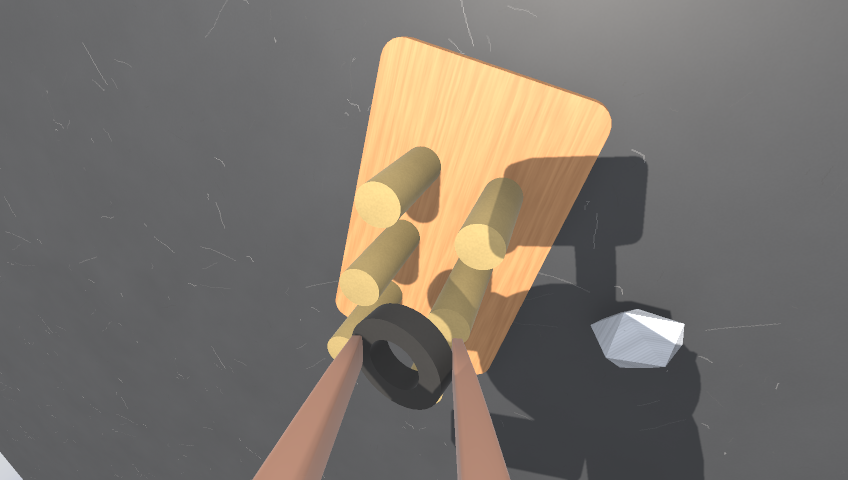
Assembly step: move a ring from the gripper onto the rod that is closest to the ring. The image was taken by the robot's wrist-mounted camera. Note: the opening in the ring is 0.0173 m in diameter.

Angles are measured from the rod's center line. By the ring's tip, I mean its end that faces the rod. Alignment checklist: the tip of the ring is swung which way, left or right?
right
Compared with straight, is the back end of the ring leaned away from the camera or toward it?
Away from the camera
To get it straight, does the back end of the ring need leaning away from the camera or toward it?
Toward the camera
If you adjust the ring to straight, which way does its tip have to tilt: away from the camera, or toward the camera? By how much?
Away from the camera, 5.2 degrees
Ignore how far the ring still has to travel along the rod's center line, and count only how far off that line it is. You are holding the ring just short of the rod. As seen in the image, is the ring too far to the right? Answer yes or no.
No
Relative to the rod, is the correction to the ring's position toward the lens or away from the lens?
Away from the lens
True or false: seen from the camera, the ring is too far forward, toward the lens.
True
